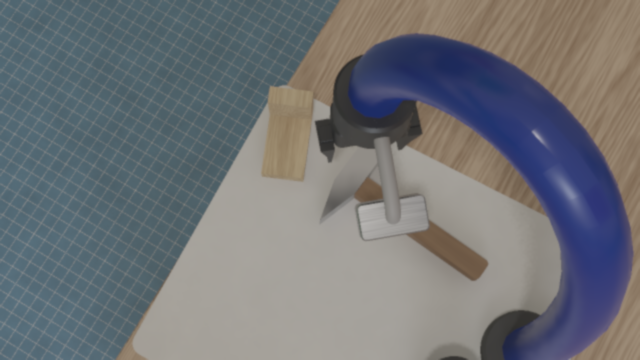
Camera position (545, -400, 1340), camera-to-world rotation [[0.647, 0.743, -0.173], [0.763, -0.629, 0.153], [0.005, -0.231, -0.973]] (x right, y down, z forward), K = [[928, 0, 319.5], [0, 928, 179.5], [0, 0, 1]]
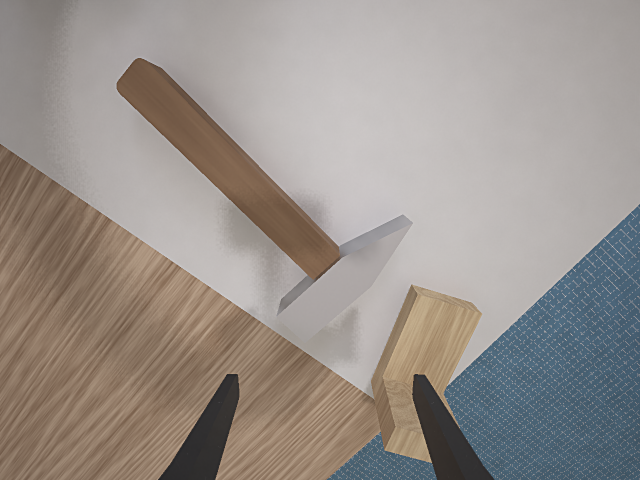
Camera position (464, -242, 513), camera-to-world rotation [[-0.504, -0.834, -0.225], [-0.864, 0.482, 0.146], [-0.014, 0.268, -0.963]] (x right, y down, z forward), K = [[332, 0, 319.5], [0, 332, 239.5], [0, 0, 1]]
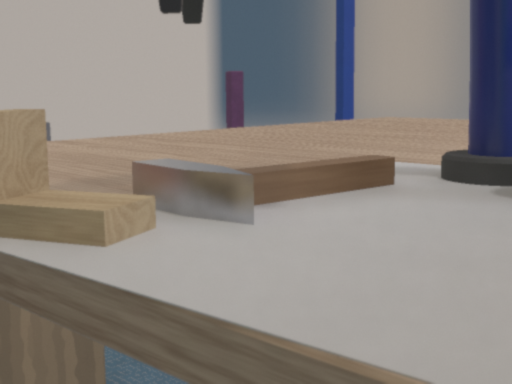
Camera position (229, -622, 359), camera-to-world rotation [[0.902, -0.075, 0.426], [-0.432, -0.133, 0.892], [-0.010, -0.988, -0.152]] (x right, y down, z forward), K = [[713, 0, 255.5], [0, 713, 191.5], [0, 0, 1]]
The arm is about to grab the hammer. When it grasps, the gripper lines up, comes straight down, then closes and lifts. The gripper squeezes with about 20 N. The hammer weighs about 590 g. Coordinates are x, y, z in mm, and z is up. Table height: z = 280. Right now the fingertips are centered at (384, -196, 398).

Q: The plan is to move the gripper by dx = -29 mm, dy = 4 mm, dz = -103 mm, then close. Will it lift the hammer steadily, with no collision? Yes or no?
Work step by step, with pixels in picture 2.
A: Open fingertips: (291, 319) and (388, 319)
Their height above the table: 15 mm
Way in: a finger hits the hammer at (289, 322).
Answer: No

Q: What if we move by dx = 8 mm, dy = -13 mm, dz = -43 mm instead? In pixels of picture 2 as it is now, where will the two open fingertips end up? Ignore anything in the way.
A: (271, 306) and (407, 306)

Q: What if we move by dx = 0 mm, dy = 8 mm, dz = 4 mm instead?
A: (220, 399) and (398, 400)

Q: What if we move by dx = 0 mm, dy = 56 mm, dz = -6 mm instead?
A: (138, 427) and (295, 428)

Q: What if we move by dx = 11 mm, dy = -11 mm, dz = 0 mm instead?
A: (245, 351) and (424, 351)

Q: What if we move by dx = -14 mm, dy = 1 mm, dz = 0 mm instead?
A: (256, 409) and (426, 410)

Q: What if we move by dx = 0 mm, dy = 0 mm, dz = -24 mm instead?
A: (251, 349) and (399, 349)

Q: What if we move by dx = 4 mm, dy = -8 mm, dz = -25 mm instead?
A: (261, 335) and (411, 335)
